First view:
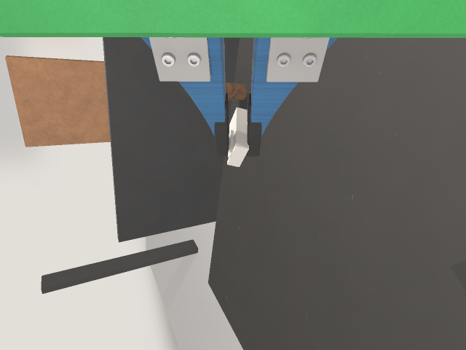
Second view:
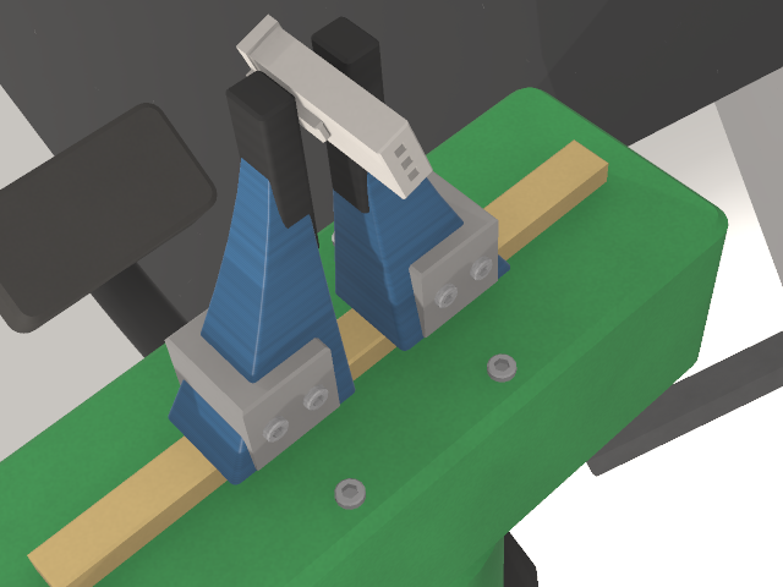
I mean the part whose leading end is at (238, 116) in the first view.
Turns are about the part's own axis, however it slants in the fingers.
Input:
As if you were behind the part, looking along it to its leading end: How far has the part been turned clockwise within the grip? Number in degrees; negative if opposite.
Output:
18
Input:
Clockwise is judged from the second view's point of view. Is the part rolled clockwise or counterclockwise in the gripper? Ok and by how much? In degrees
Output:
Counterclockwise, 18°
